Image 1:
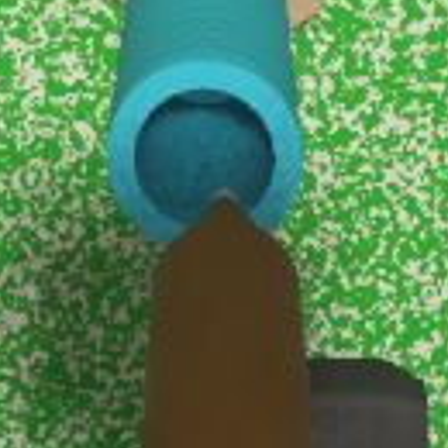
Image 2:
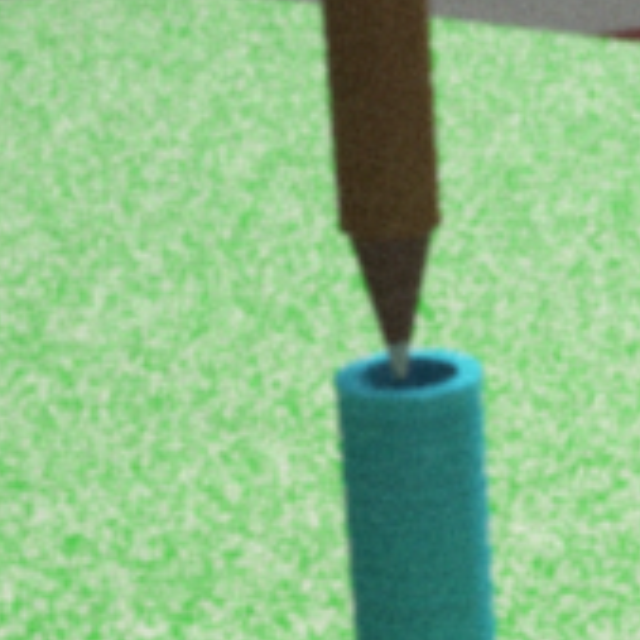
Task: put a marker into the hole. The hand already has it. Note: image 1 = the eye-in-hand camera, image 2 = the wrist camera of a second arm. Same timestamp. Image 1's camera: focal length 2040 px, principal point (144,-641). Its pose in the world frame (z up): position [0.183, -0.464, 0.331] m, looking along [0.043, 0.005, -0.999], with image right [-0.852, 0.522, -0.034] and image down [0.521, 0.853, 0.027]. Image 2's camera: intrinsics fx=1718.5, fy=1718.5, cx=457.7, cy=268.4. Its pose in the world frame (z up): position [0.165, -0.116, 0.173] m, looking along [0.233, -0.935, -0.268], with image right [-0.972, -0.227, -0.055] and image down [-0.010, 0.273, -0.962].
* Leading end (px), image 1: (224,194)
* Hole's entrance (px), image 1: (204,158)
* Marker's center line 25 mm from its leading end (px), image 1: (225,292)
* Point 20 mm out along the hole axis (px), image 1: (203,231)
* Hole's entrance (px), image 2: (407,373)
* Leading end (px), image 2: (400,376)
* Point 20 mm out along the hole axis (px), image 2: (400,256)
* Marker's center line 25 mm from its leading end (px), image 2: (390,227)
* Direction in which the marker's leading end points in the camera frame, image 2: [0.05, 0.96, 0.27]
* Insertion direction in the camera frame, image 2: [0.05, 0.96, 0.27]
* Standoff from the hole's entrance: 1.1 mm
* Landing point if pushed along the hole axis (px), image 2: (400,382)
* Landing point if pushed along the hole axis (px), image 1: (224,190)
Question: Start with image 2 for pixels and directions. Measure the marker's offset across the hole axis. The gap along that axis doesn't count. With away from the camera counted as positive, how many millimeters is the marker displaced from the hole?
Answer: -4.5 mm
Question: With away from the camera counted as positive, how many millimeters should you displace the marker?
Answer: 4.5 mm
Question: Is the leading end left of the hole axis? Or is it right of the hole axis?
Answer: Left
